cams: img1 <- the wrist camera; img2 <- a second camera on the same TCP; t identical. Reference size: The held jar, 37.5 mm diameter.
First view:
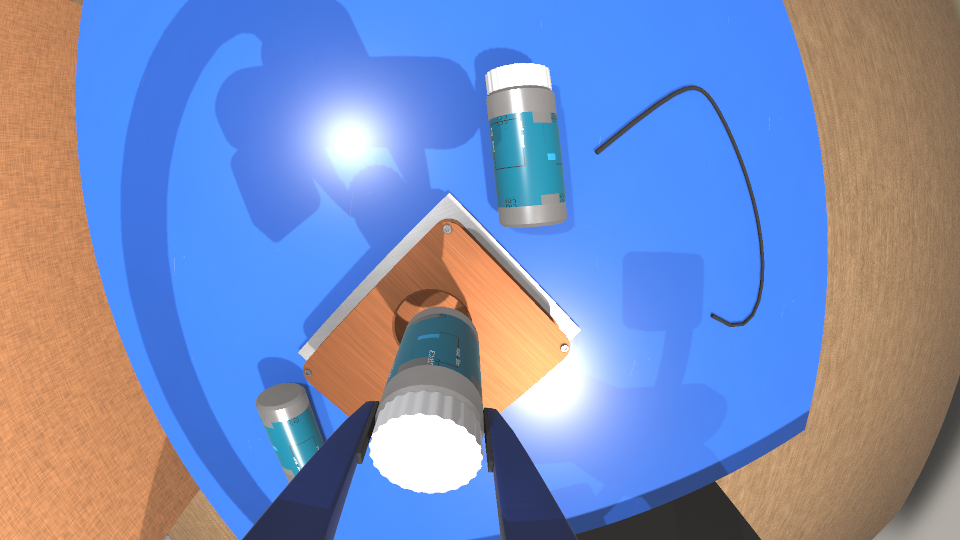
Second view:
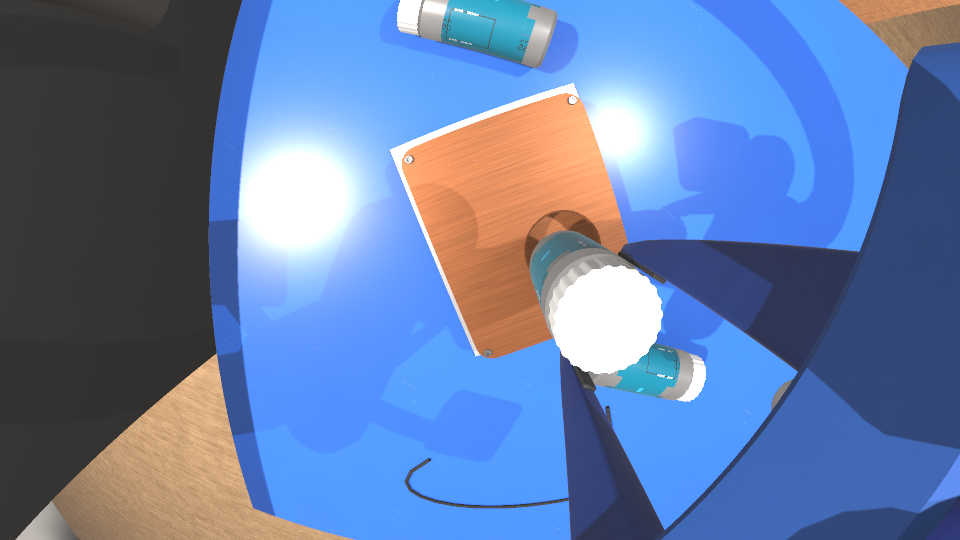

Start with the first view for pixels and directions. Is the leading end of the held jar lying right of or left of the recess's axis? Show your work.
Leading end at (441,339), recess at (432,328)
Gap along the axis ≈ 15.6 mm
Pushed straight in, it lands at (442,328)
Its miss has a component of 10.7 px right
Scale that way ≈ 1.84 px/mm
Offset = 10.7 / 1.84 = 5.8 mm
So: Right
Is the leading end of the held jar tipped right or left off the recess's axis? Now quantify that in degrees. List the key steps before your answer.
Leading end at (441,339)
50 mm back along its center line: (433,395)
If it were straight, that would be at (435,389)
The difference has a component of 0.9 px left
At about 2.6 px/mm, that's 0.9 / 2.6 = 0.3 mm
Its rear end leans asin(0.3 / 50) = 0° that way
So: 0 deg
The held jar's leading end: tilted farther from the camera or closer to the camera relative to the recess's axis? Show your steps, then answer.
Leading end at (441,339)
50 mm back along its center line: (433,395)
If it were straight, that would be at (435,389)
The difference has a component of 7.2 px farther from the camera
At about 2.19 px/mm, that's 7.2 / 2.19 = 3.3 mm
Its rear end leans asin(3.3 / 50) = 4° that way, so its leading end points closer to the camera
So: Closer
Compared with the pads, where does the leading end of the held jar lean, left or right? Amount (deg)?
Right, 1 deg
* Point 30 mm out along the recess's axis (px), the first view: (427,350)
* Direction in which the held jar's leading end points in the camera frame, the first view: [-0.03, -0.27, 0.96]
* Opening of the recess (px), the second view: (563,249)
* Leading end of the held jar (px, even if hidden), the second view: (564,265)
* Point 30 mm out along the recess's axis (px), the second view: (576,262)
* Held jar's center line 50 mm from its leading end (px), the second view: (585,291)
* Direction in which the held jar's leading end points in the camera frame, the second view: [0.05, -0.22, 0.97]
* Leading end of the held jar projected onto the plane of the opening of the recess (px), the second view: (558,258)
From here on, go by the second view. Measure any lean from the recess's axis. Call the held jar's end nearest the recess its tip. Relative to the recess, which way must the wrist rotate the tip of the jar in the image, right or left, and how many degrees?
Left, 3 degrees
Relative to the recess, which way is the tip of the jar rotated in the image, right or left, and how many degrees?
Right, 3 degrees
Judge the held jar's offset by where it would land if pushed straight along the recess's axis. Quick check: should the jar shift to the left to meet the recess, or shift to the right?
It should shift to the right.
